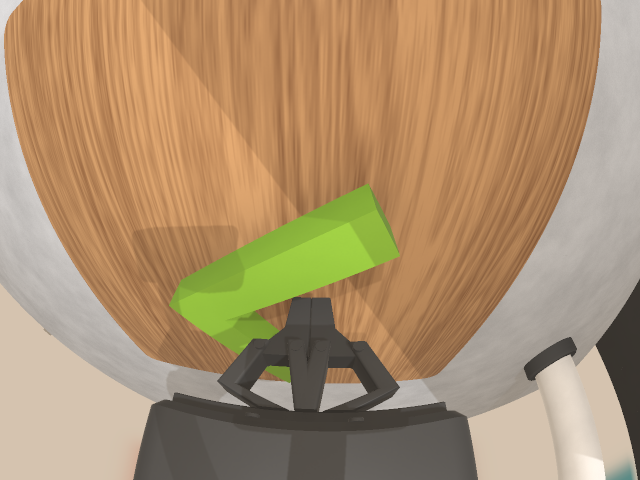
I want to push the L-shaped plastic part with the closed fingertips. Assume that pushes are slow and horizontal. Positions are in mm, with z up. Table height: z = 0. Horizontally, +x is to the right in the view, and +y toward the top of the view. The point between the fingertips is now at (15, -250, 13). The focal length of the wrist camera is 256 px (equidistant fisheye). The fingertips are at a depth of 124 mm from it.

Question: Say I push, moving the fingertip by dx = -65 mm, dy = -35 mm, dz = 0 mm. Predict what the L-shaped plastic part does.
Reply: It slides along with almost no turn.

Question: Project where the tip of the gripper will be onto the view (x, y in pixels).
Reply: (211, 331)

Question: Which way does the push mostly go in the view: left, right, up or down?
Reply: left

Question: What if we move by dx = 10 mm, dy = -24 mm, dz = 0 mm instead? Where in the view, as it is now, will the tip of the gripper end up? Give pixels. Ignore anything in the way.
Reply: (329, 330)
